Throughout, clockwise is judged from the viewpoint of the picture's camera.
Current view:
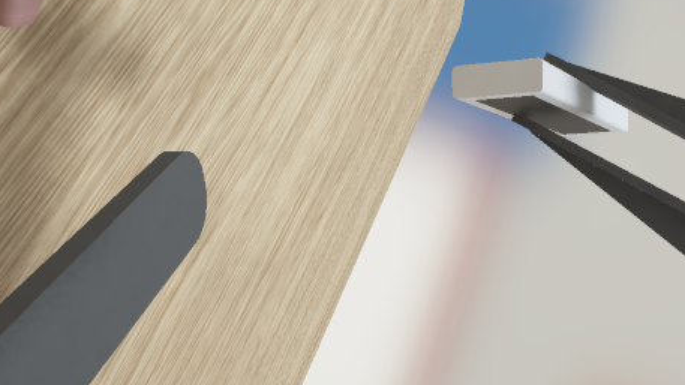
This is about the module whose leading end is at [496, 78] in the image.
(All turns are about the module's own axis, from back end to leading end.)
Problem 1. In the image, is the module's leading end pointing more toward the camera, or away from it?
toward
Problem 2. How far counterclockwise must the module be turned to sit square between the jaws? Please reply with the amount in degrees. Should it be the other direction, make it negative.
-29
